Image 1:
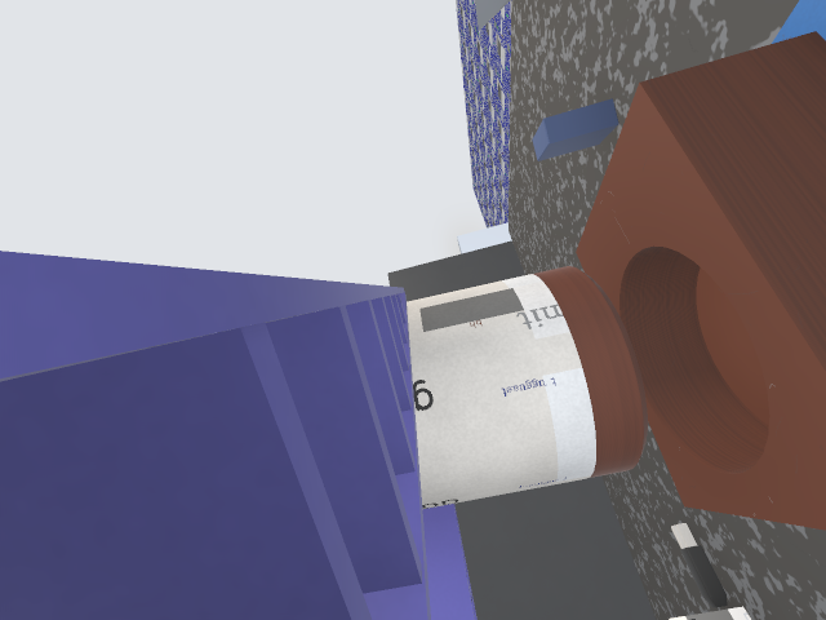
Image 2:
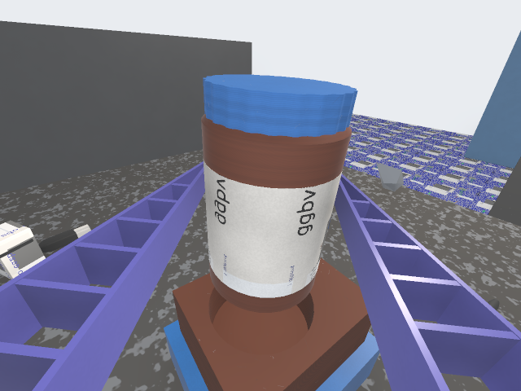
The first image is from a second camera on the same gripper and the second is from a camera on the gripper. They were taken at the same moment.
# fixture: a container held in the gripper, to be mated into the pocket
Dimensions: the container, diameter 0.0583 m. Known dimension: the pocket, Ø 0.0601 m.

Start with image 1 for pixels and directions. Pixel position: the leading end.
(594, 362)

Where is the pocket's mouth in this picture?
(674, 355)

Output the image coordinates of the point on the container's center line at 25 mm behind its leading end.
(508, 380)

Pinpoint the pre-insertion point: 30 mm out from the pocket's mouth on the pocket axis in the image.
(563, 380)

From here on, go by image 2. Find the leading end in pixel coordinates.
(262, 267)

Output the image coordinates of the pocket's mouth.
(261, 300)

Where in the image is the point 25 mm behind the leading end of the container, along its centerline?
(265, 233)

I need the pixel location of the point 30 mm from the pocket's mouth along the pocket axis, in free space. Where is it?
(263, 261)

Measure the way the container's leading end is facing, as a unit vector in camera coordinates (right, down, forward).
[-0.06, 0.86, 0.50]

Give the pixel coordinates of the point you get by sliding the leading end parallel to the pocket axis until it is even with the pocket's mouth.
(261, 290)

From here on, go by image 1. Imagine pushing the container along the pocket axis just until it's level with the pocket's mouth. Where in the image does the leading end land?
(660, 347)

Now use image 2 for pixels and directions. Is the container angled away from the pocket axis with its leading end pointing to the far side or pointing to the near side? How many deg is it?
far side, 1°

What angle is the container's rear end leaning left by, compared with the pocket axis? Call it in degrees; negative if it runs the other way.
-2

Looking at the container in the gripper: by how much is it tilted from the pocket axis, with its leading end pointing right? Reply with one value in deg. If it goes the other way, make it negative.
-2

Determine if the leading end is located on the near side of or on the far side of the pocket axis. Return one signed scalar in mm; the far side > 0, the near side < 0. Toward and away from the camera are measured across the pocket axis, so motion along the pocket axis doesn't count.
+6.7

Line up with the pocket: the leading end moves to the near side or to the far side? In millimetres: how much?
near side, 6.7 mm

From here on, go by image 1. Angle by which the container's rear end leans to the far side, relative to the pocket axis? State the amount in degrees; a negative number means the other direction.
-2

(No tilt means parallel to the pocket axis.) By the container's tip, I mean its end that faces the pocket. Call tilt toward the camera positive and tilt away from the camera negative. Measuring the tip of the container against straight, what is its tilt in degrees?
-2°
